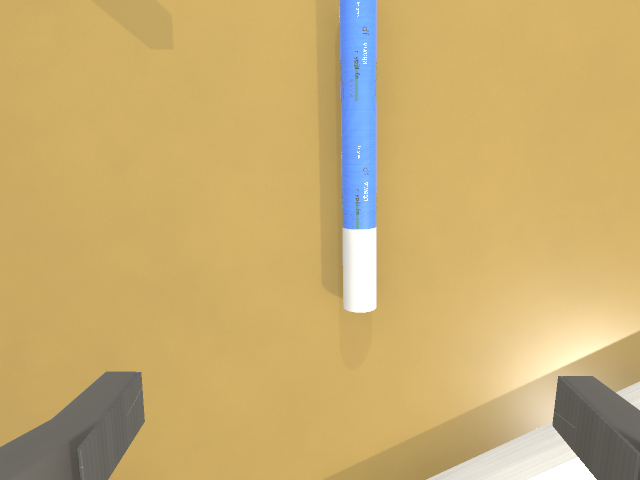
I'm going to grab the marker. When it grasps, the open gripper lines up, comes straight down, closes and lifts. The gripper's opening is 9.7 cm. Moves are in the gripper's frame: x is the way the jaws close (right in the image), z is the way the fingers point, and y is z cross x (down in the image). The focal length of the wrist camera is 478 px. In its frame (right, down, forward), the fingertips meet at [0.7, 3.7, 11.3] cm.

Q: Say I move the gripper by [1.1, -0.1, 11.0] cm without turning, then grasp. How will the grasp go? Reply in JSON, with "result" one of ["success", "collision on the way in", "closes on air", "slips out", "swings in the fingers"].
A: {"result": "closes on air"}

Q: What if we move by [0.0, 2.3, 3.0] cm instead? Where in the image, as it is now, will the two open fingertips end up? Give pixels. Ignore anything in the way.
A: [184, 413] and [499, 416]

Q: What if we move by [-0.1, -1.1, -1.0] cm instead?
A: [119, 373] and [581, 377]
